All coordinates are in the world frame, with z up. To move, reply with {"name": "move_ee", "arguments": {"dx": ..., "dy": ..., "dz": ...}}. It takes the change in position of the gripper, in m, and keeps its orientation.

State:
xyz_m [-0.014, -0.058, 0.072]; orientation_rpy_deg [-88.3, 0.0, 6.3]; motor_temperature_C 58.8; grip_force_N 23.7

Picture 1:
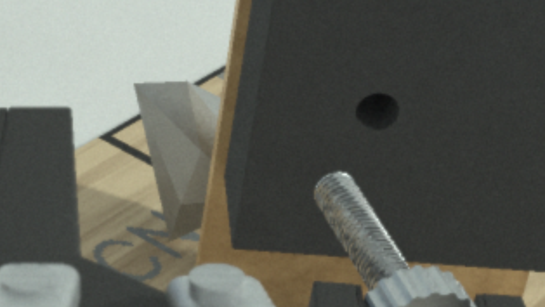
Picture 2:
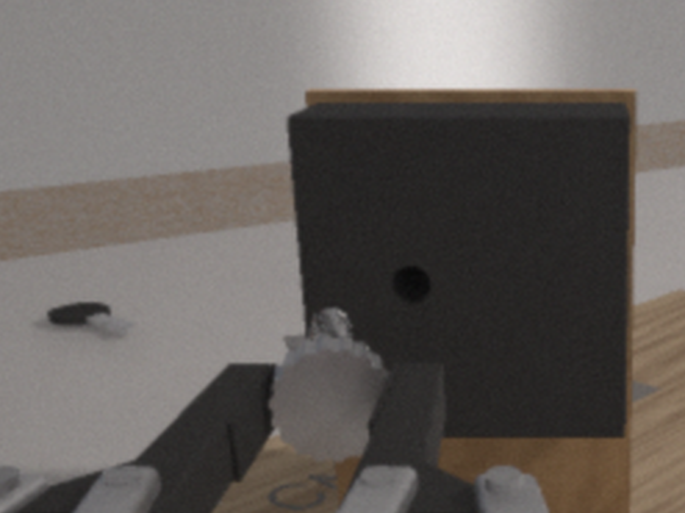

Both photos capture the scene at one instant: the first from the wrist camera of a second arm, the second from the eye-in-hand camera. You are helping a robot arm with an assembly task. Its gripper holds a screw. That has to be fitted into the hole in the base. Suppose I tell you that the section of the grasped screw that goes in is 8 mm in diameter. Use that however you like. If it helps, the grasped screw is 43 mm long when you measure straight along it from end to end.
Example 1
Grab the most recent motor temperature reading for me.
58.8 C
